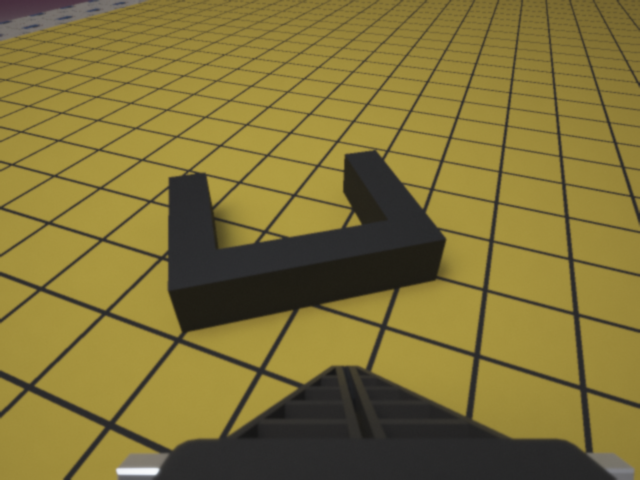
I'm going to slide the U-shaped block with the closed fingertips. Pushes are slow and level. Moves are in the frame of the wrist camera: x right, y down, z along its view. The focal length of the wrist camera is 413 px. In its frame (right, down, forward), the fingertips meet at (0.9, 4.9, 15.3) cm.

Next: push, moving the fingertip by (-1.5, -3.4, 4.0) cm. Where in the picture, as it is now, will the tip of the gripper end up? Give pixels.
(306, 272)

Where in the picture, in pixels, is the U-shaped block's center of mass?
(300, 238)

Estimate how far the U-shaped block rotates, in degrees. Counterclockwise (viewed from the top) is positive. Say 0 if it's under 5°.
0
